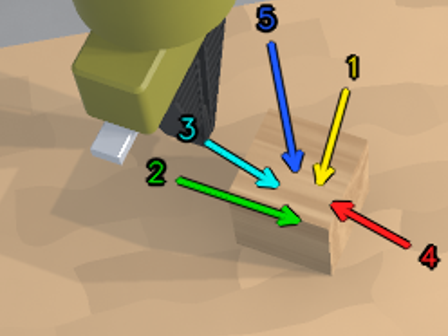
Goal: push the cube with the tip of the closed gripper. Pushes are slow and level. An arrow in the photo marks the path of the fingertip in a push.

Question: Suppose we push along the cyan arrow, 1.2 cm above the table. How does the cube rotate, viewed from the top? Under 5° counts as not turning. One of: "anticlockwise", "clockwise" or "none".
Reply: none
